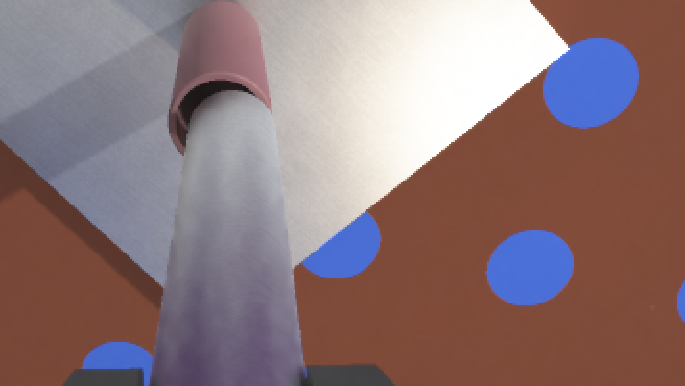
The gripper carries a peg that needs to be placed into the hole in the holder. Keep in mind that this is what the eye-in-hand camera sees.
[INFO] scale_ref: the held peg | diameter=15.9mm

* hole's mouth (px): x=220, y=123
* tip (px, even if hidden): x=231, y=128
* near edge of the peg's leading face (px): x=231, y=97
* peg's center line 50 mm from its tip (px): x=229, y=261
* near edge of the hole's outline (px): x=220, y=79
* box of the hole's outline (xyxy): [175, 80, 265, 164]
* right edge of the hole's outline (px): x=265, y=122
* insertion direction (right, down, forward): [0.03, -0.36, 0.93]
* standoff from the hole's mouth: 0.2 mm
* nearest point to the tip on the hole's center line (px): x=220, y=123
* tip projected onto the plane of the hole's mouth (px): x=231, y=127
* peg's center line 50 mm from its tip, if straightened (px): x=234, y=262
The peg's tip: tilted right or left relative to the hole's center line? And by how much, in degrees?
right, 1°
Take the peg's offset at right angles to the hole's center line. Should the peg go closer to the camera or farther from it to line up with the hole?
Closer
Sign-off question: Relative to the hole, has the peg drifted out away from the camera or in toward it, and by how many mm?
Out away from the camera, 0.9 mm
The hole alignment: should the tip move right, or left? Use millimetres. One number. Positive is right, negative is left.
-2.1
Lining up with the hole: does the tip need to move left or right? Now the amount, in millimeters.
left, 2.1 mm
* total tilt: 1°
